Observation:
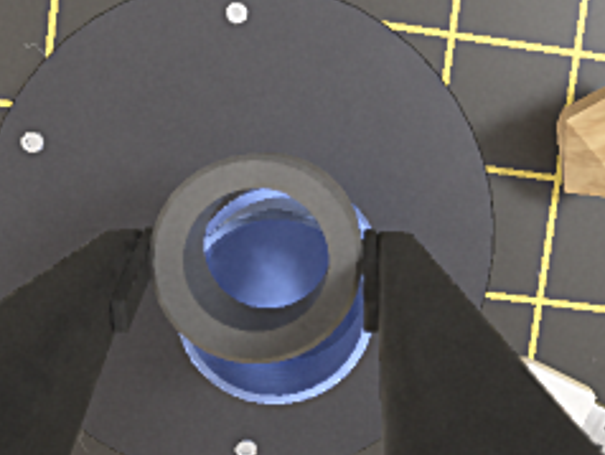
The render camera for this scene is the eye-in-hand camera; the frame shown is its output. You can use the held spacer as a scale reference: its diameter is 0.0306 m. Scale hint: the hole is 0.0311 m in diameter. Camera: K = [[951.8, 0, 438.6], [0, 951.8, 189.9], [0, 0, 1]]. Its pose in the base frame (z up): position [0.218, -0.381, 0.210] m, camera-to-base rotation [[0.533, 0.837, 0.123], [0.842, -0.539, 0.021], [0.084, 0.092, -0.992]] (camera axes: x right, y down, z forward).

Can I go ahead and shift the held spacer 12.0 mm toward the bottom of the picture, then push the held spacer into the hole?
No. Swing the held spacer's rear end 2° toward the bottom of the picture, pivoting on its leading end. Then make that move, and slide it straight in.

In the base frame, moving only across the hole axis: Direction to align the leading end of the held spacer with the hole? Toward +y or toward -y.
-y

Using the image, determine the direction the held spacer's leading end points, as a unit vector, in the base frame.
[0.03, -0.03, -1.00]

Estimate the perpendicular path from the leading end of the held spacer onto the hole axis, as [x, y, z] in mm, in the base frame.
[10.4, -6.1, 0.0]

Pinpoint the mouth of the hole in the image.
(275,308)

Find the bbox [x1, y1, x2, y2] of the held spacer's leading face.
[173, 152, 361, 337]

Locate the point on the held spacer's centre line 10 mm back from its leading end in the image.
(262,252)

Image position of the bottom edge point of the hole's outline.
(277,395)

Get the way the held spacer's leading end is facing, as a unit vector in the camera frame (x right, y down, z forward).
[-0.09, -0.05, 0.99]

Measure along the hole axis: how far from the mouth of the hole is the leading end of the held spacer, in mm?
Can't tell exactly from nearly end-on: about 0 to 17 mm. A side view would settle it.

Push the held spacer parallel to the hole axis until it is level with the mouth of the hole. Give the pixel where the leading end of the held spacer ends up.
(272,239)

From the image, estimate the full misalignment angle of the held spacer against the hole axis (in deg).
2
